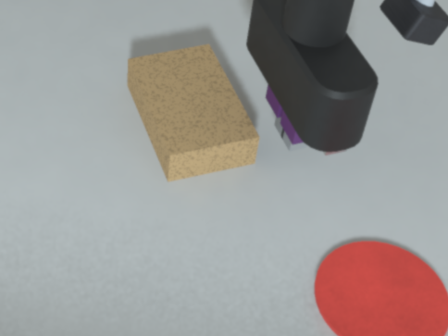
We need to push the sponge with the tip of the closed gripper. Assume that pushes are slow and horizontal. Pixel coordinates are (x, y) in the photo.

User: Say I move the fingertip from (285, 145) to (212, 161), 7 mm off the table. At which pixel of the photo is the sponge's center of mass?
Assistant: (189, 109)

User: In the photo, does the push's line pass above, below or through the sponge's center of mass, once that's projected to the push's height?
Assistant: Below it

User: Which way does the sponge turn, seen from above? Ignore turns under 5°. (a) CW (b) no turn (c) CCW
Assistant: a
